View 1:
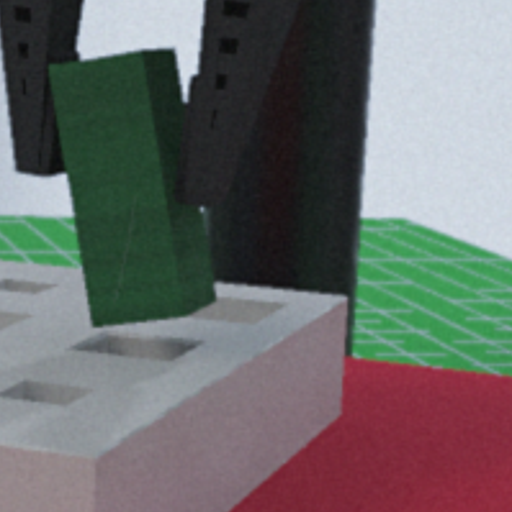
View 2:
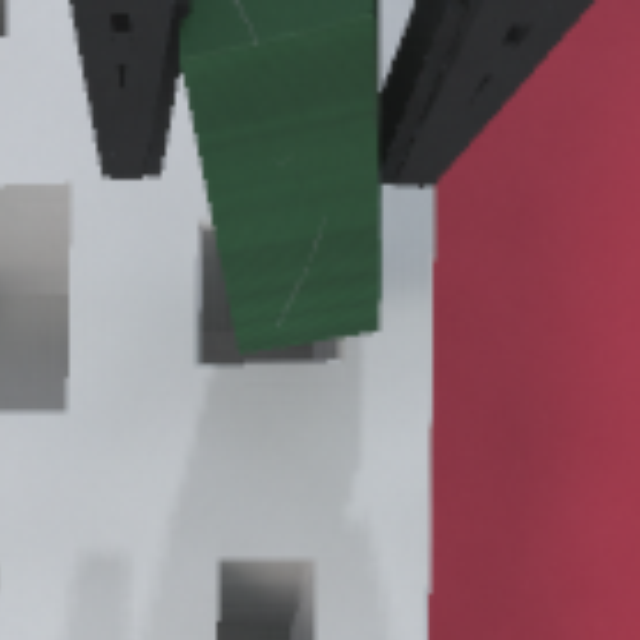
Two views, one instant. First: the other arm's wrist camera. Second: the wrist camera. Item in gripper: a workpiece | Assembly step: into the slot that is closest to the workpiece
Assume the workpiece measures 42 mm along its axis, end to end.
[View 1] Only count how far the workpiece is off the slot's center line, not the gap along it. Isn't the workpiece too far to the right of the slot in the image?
Yes
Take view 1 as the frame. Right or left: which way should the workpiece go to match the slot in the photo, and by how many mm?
Left, 2.7 mm
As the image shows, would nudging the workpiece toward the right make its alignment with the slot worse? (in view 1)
Yes
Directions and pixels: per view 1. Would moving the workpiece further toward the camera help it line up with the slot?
No
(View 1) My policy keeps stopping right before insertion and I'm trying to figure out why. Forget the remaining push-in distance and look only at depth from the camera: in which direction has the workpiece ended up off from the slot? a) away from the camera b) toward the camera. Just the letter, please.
b
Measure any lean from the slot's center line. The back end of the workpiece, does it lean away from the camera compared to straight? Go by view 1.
Yes
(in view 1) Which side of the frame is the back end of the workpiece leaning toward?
Left
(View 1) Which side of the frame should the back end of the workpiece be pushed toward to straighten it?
Right
